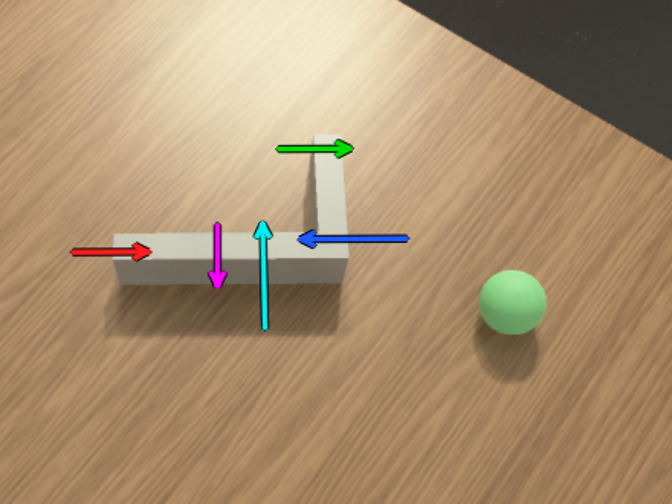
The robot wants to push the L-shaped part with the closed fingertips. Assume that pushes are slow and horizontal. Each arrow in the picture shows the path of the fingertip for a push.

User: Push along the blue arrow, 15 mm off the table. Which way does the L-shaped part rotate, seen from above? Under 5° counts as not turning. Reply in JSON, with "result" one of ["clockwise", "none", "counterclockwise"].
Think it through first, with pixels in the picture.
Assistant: The push goes from (406, 238) to (301, 239).
In the picture, it goes mostly left.
The center of mass is at (263, 238).
The push's line passes through the center of mass.
Pushing left, through the center of mass, slides it with almost no turn.
Answer: {"result": "none"}
